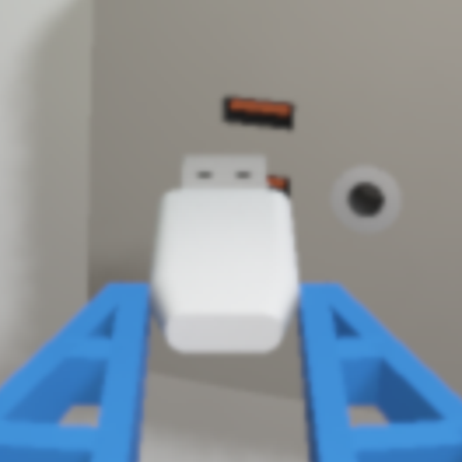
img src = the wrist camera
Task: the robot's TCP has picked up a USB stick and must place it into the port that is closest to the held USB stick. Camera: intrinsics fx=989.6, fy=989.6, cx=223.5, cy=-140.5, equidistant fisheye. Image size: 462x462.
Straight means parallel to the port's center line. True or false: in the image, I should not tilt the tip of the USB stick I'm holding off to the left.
True
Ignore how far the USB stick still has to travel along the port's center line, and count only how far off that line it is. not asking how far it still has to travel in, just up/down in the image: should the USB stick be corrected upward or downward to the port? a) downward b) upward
b
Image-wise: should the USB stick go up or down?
Up
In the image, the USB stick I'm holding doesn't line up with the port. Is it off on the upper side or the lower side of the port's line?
lower
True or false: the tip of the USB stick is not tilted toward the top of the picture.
False
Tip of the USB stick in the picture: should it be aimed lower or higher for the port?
lower
